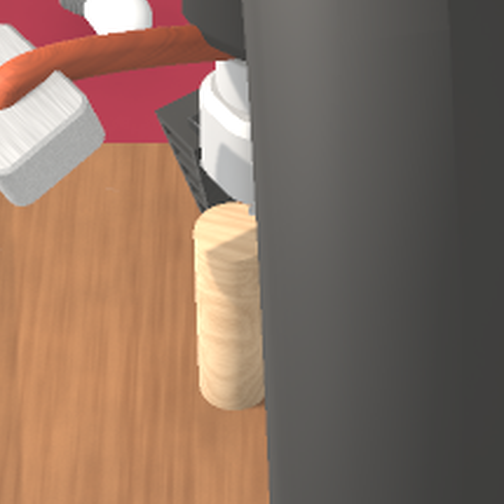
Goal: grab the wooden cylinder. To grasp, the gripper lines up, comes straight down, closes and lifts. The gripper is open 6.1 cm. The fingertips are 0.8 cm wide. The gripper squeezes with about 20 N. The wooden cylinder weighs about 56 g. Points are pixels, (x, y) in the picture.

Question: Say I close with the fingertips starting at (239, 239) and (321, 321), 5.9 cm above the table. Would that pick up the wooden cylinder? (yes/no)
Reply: no
